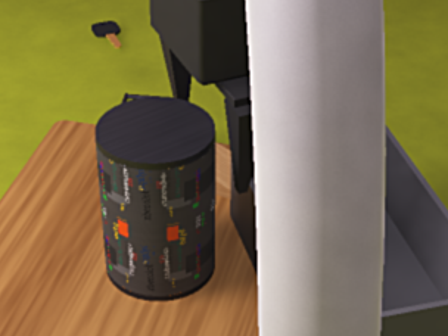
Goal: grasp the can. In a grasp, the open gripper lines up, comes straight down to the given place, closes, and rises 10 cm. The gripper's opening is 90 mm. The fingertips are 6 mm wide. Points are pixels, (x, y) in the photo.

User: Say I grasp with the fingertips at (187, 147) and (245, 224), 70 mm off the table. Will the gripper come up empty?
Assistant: Yes
